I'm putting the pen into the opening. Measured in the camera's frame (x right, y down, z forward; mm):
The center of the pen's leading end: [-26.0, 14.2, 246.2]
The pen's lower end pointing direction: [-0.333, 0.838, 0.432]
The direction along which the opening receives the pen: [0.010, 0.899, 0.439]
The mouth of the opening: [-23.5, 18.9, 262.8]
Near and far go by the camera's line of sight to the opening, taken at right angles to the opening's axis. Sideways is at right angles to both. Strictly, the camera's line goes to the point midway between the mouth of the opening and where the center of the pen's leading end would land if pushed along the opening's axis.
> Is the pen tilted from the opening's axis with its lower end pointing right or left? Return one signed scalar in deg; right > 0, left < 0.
-20

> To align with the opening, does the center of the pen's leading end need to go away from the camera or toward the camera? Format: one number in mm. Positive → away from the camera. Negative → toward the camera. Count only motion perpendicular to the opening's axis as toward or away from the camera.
12.4

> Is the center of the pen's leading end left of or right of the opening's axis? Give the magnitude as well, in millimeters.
left, 3.8 mm

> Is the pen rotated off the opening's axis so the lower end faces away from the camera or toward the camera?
away
